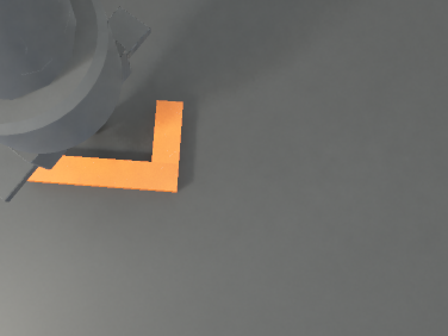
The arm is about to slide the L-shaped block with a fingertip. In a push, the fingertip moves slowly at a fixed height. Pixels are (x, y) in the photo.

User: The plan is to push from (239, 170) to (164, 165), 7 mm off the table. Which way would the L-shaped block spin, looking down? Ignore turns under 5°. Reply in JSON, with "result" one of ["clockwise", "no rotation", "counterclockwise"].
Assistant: {"result": "no rotation"}

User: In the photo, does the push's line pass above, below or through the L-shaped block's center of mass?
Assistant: Through it

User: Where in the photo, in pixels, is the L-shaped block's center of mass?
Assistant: (122, 161)
